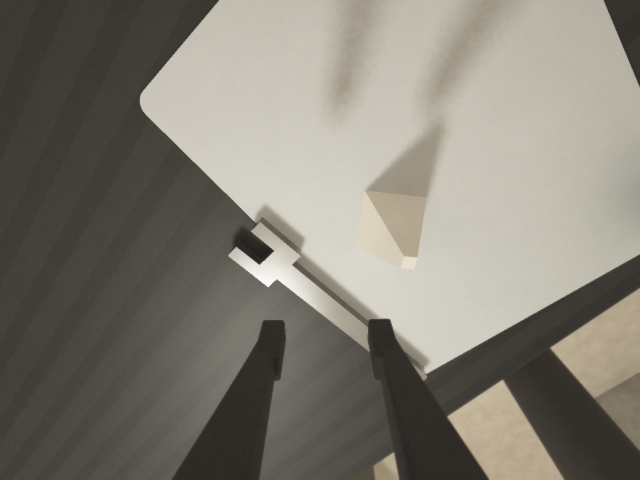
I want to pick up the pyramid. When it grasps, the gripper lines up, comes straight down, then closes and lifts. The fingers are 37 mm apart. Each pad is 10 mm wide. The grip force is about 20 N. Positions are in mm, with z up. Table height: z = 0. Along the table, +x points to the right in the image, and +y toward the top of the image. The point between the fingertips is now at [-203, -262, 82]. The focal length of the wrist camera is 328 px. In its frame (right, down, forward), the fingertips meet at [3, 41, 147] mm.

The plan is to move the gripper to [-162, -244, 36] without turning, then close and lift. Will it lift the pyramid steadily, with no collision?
Yes.

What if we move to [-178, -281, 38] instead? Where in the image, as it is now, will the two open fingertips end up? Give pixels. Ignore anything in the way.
[336, 307] and [398, 306]

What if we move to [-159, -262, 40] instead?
[371, 281] and [437, 280]

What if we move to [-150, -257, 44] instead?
[388, 276] and [456, 275]

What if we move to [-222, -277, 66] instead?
[252, 332] and [324, 331]

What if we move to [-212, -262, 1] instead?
[284, 249] and [339, 249]

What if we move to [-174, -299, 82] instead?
[346, 389] and [421, 389]

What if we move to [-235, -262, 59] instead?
[227, 300] and [299, 299]

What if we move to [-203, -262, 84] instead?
[285, 333] and [368, 332]
